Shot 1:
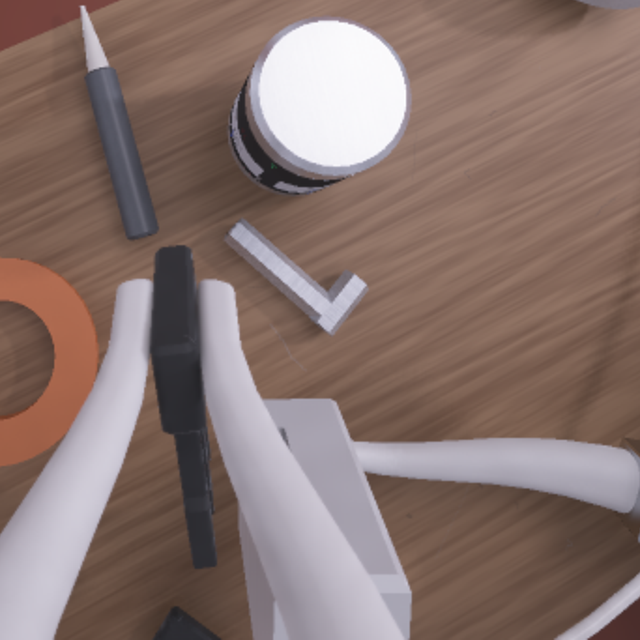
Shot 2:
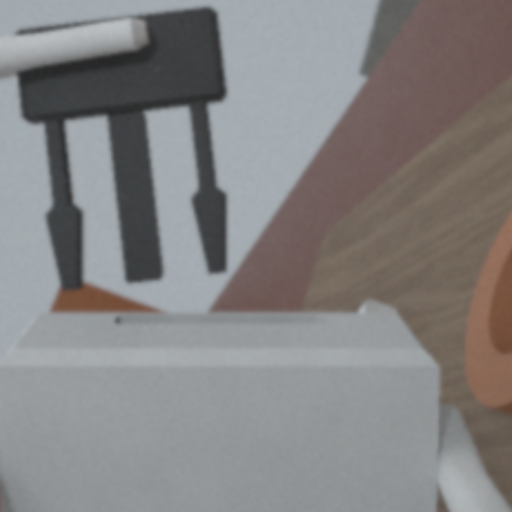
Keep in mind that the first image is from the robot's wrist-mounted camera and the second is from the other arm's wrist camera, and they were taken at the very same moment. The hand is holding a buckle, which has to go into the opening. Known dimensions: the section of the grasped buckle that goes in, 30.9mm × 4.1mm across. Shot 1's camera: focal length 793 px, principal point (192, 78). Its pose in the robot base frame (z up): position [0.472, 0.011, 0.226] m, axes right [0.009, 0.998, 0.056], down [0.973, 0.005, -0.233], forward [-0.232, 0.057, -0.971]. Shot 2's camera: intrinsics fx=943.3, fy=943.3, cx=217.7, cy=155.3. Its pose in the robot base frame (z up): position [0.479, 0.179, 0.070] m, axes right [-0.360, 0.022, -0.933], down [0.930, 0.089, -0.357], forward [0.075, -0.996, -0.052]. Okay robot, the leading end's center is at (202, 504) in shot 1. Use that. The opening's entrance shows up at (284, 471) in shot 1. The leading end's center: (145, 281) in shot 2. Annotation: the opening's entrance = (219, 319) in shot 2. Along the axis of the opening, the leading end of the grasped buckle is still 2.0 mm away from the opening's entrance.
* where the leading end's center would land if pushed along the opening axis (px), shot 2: (145, 292)
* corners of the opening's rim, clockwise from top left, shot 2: (116, 315), (322, 315), (325, 323), (113, 323)
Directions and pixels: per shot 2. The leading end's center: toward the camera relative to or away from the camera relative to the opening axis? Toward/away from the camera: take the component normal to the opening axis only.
away
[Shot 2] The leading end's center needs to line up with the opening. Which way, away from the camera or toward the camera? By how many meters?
toward, 0.0176 m
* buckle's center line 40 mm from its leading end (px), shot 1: (175, 313)
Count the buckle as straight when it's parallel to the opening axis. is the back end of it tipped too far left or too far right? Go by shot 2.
left
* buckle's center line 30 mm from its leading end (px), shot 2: (125, 105)
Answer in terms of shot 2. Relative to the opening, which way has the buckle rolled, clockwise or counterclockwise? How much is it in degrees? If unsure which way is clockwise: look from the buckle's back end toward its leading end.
clockwise, 1°
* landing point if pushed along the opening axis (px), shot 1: (202, 514)
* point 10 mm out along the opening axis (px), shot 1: (285, 425)
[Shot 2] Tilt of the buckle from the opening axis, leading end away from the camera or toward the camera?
toward
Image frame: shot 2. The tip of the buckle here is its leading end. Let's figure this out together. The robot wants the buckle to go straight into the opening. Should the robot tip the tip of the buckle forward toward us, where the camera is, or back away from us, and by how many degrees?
Back away from us, 8 degrees.
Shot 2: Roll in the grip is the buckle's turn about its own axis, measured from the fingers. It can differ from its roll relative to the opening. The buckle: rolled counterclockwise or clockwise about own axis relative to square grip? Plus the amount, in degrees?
0°
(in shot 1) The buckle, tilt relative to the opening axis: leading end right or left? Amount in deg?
right, 7°
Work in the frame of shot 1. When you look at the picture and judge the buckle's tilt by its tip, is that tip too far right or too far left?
The tip is too far right.
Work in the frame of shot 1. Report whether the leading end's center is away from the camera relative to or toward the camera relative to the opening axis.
toward
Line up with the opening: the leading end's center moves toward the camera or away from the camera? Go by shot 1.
away
